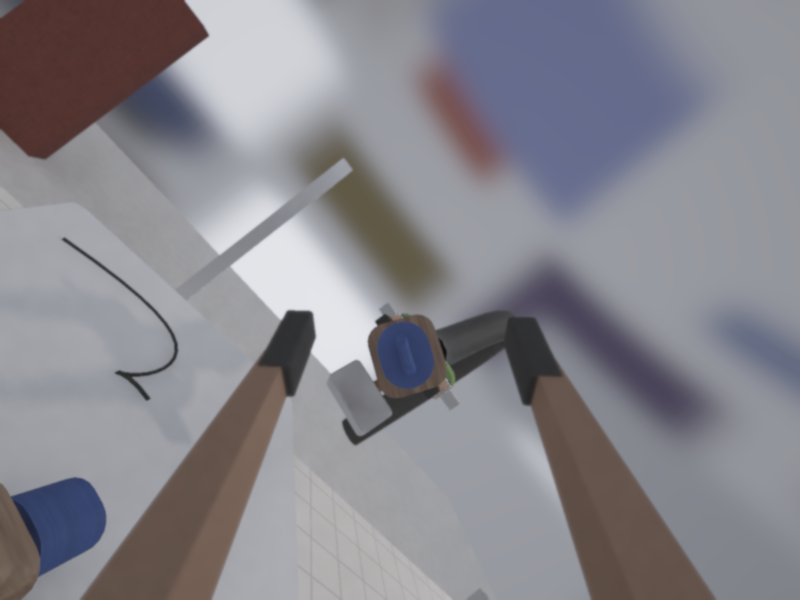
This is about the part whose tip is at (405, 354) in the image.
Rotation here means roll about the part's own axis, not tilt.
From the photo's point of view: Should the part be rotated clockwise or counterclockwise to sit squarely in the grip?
Counterclockwise

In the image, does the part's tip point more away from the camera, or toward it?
Toward
